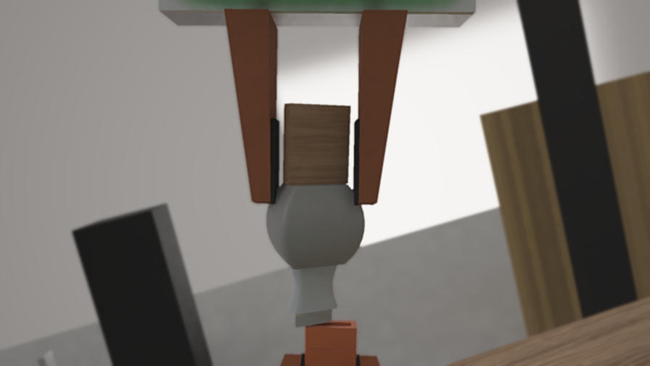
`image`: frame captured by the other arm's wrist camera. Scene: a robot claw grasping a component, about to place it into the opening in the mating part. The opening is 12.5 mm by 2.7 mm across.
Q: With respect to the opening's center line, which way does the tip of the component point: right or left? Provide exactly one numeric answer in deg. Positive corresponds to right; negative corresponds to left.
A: -0.8
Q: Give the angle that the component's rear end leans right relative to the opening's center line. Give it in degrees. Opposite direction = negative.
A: 0.8
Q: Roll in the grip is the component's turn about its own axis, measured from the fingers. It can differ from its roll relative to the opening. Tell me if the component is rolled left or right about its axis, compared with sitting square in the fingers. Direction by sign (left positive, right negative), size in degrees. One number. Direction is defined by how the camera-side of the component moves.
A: -23.7
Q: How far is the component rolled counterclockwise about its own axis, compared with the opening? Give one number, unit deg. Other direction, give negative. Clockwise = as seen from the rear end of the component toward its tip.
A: 23.7
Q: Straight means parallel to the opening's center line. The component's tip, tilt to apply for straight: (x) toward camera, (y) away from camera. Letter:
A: x
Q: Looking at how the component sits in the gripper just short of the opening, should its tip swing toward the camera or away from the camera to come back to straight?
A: Its tip should swing 3.8° toward the camera.
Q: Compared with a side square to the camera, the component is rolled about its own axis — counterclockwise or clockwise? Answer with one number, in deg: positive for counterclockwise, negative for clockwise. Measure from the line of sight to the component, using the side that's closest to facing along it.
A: 21.6
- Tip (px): (312, 323)
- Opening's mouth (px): (330, 324)
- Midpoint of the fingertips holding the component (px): (315, 202)
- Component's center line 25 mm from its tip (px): (314, 244)
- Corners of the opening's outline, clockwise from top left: (311, 322), (350, 322), (351, 326), (310, 325)
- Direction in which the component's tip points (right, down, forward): [-0.03, 0.99, 0.14]
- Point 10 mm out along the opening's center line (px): (331, 292)
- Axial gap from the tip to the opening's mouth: 0.6 mm
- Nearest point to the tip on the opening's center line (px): (331, 322)
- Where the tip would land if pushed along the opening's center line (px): (312, 324)
